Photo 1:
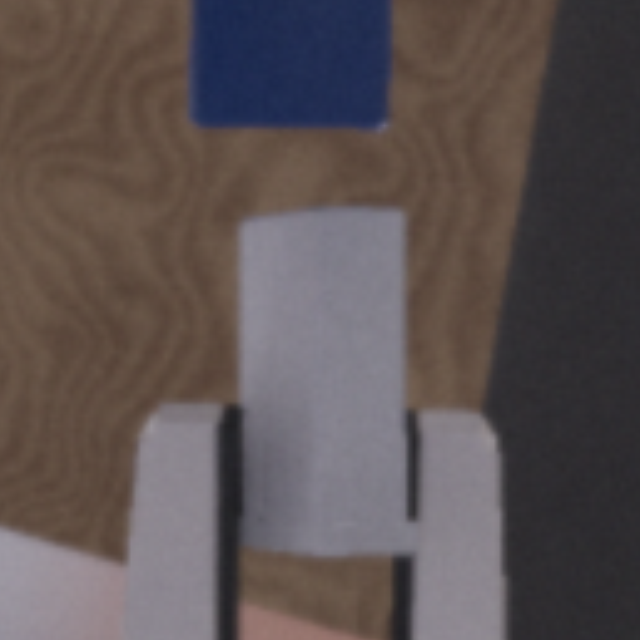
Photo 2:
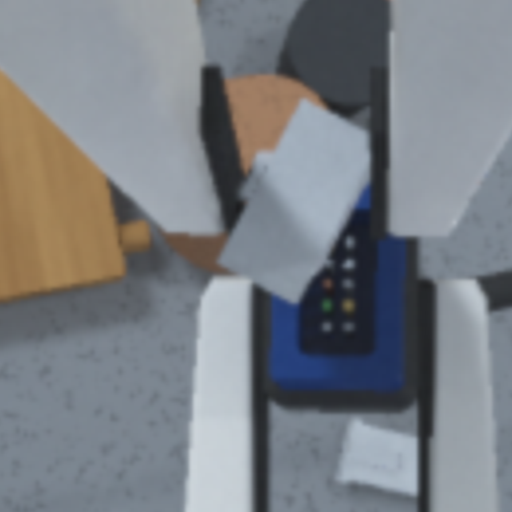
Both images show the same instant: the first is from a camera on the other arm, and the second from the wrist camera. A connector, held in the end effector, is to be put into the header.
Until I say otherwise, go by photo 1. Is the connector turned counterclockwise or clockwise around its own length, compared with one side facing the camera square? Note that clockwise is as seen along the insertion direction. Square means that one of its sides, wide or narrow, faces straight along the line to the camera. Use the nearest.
Clockwise
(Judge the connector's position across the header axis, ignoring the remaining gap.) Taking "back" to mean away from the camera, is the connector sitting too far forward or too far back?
too far back
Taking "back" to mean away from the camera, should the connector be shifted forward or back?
forward
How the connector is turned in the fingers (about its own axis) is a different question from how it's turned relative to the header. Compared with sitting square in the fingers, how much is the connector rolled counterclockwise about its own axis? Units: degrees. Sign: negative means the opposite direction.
-27.1
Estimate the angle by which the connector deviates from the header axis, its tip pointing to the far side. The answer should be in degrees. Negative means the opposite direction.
11.2
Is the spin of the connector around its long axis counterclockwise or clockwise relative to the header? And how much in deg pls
Clockwise, 27.5°
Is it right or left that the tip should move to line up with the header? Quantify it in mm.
Left, 1.7 mm
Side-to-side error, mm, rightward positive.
1.7 mm
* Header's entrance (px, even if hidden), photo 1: (294, 116)
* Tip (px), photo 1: (320, 214)
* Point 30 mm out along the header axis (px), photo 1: (289, 570)
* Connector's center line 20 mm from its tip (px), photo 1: (321, 511)
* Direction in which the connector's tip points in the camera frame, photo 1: [-0.01, -0.99, 0.15]
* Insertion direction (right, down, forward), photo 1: [0.01, -1.00, -0.04]
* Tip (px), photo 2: (319, 194)
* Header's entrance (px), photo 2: (337, 282)
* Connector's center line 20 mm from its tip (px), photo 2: (301, 201)
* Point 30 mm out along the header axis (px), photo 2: (323, 234)
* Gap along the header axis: 7.2 mm
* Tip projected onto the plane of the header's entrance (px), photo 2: (322, 207)
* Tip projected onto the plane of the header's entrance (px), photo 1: (321, 109)
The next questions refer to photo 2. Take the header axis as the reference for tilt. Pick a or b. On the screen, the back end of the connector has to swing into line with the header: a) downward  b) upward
b
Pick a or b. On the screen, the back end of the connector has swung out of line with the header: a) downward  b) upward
a
